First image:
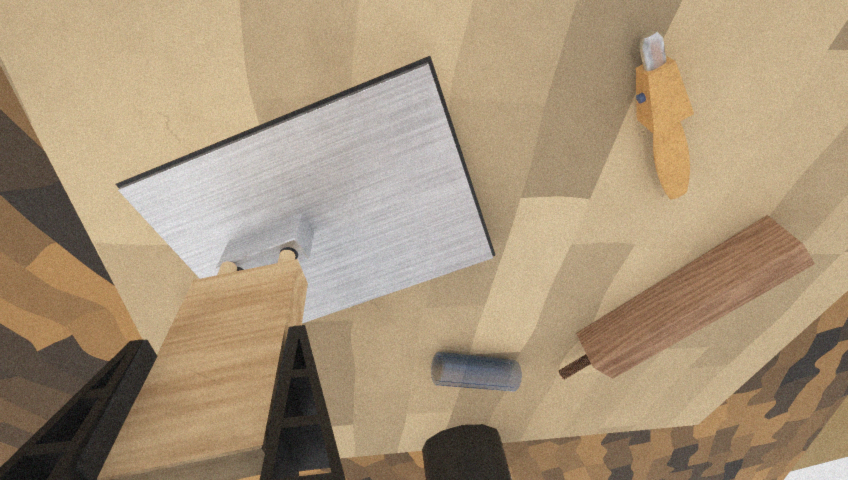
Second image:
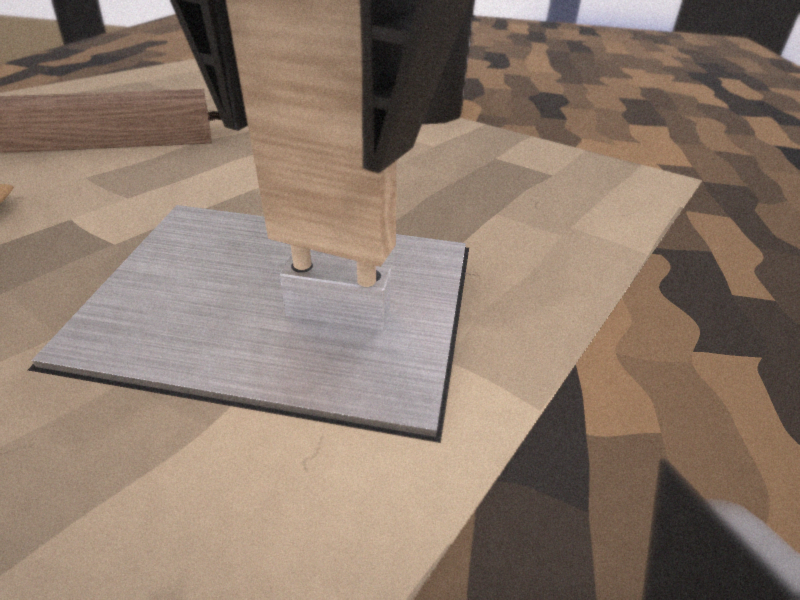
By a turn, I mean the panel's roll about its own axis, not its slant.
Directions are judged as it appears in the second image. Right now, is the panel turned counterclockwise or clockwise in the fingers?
Counterclockwise
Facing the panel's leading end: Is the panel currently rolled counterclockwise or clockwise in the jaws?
Clockwise
